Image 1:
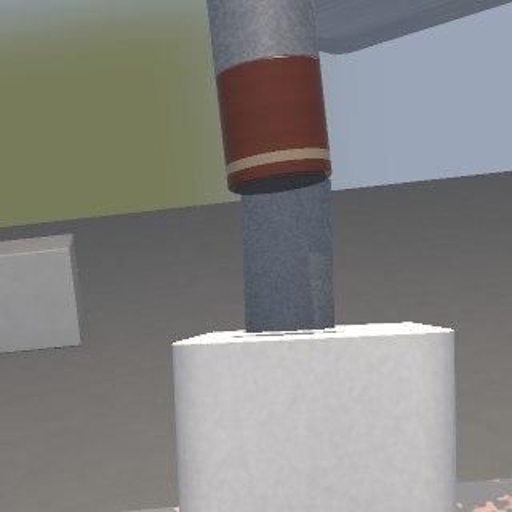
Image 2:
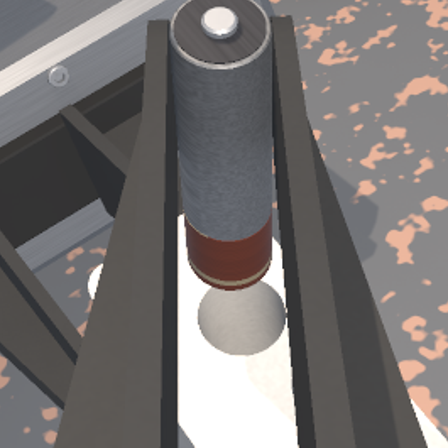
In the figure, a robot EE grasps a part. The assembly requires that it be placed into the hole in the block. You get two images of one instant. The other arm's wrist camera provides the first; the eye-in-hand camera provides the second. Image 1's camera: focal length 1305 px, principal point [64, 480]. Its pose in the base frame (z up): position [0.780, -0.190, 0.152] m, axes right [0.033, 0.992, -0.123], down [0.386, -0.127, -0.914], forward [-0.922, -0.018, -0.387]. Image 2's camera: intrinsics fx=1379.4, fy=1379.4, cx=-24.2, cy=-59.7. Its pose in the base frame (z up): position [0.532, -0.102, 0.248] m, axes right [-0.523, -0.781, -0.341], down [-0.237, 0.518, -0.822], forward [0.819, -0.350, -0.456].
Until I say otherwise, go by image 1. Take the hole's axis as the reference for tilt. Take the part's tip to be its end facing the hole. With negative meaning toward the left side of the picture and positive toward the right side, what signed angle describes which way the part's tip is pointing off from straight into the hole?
+4°
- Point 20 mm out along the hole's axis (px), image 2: [223, 233]
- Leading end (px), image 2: [229, 254]
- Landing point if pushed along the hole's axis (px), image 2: [242, 314]
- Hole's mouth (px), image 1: [286, 334]
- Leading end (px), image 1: [280, 185]
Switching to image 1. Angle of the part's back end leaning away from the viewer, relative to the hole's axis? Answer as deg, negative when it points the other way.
3
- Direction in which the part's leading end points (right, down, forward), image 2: [0.15, 0.69, 0.71]
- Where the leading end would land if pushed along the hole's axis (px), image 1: [284, 334]
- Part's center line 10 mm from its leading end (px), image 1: [269, 86]
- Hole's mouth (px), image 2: [241, 315]
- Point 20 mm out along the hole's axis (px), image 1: [280, 134]
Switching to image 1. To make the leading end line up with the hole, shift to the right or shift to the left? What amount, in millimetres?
0 mm
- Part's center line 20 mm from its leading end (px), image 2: [225, 162]
